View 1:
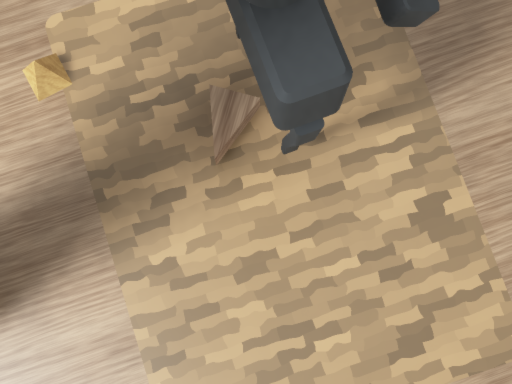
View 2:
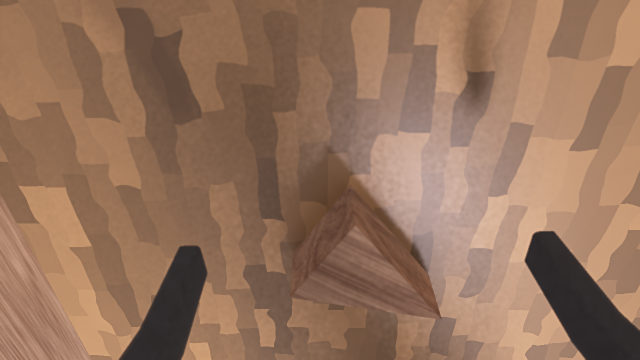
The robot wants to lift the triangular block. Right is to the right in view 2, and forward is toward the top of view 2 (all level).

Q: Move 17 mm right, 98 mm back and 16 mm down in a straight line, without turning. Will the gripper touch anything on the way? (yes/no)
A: no
